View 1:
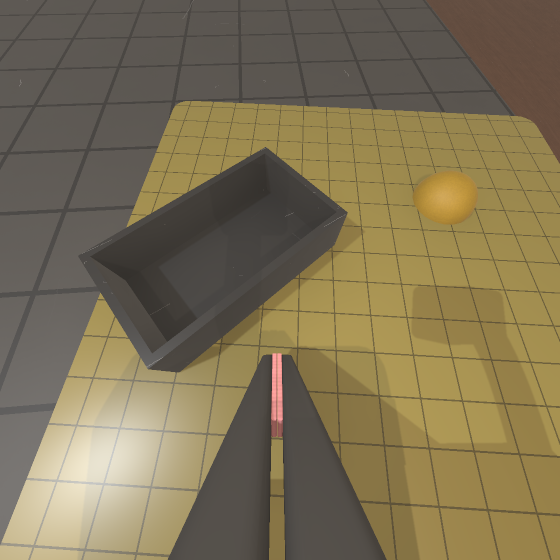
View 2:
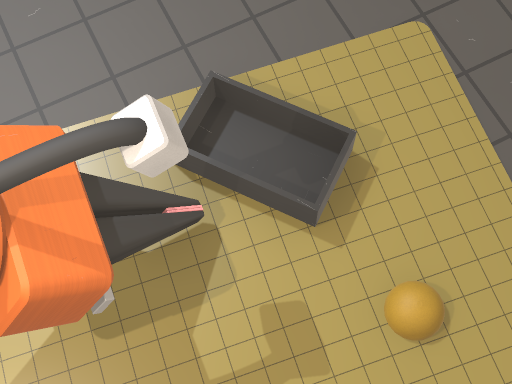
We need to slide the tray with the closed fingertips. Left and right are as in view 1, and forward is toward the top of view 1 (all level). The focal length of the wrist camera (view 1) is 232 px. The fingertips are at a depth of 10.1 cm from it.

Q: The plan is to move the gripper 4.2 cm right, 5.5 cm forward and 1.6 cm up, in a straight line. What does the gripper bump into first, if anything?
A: Nothing

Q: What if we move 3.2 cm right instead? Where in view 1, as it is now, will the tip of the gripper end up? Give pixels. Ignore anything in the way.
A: [350, 361]

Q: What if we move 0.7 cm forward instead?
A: [277, 345]
